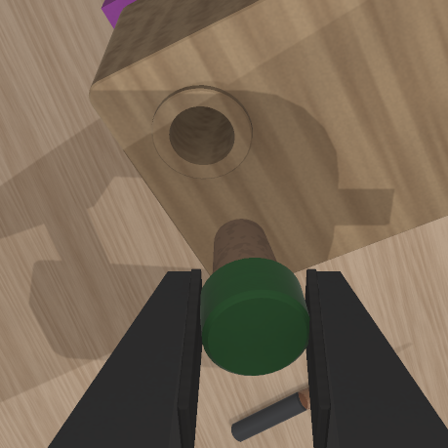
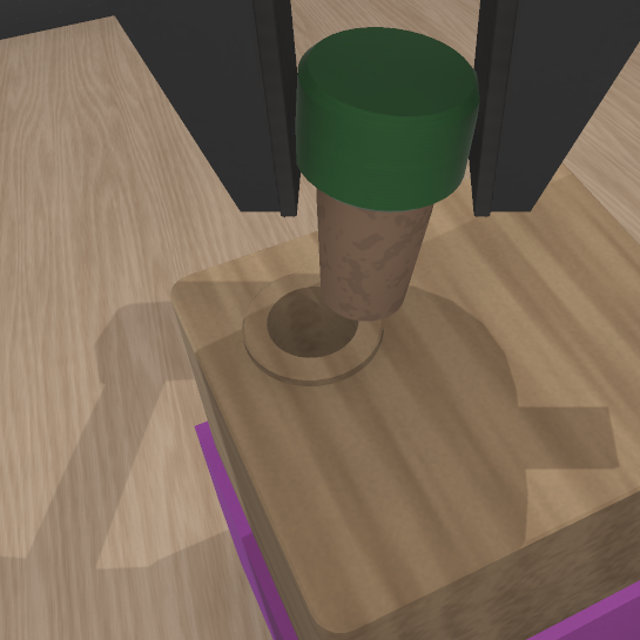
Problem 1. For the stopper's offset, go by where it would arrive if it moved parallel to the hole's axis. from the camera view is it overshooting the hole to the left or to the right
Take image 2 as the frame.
to the right

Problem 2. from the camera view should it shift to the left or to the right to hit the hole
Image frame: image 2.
to the left

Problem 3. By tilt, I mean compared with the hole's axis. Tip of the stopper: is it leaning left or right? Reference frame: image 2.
Left.

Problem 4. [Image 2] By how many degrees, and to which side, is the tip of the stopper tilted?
7° to the left

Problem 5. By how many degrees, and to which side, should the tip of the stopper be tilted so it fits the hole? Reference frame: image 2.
7° to the right

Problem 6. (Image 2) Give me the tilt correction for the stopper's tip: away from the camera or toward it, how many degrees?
Away from the camera, 4°

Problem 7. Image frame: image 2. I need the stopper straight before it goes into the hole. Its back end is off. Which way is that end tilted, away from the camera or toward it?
Away from the camera.

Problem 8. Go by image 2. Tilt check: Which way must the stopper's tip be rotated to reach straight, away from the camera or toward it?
The tip must be rotated 4° away from the camera.

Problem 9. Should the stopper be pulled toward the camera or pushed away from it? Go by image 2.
pushed
